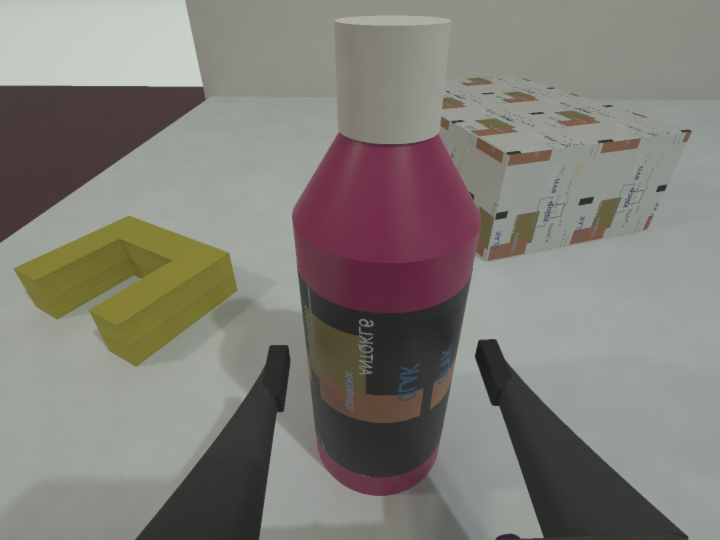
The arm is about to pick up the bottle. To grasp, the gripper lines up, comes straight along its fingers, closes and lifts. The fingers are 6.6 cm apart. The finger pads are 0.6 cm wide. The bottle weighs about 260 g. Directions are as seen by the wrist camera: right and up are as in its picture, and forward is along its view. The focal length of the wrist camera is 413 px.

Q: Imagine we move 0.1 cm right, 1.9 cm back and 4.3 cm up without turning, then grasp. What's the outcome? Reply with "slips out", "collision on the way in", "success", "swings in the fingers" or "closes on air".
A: success
